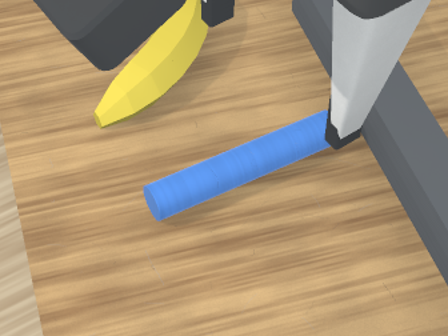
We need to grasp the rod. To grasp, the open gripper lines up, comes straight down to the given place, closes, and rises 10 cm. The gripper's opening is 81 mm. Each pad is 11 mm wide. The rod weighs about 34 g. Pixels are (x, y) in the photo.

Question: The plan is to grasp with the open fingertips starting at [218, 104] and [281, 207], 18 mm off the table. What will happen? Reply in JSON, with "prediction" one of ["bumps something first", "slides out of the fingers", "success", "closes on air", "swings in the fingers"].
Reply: {"prediction": "slides out of the fingers"}
